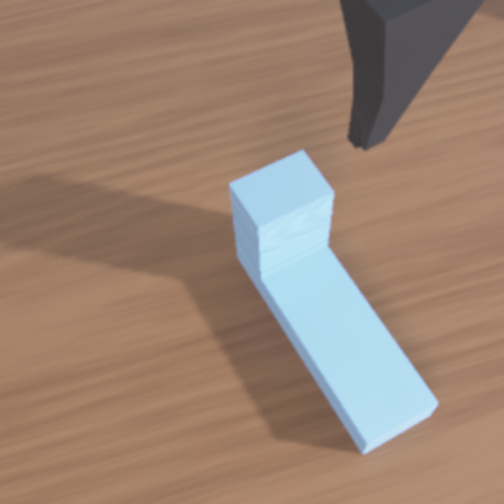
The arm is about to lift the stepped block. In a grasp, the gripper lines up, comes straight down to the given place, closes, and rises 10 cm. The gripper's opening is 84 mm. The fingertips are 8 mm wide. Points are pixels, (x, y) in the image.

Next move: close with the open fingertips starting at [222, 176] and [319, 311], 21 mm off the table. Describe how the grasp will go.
It's held firmly, and lifts cleanly.
